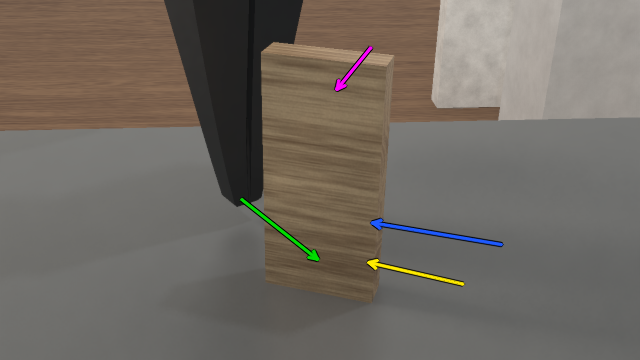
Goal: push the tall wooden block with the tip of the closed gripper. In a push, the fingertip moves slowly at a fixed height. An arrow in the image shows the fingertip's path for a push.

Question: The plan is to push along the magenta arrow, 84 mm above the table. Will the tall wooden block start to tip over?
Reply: Yes
